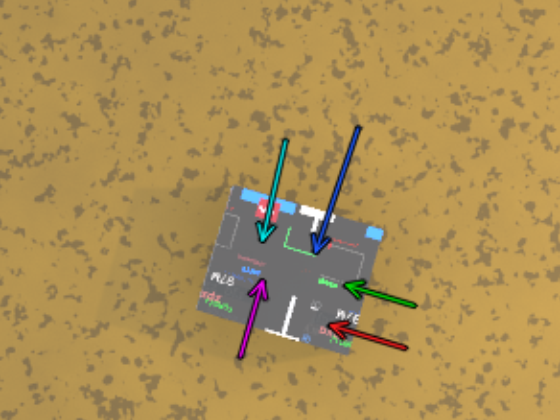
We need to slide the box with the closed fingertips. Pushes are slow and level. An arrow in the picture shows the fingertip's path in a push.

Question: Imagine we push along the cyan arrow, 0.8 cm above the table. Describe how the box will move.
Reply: It slides, and turns counterclockwise by about 20° (seen from above).
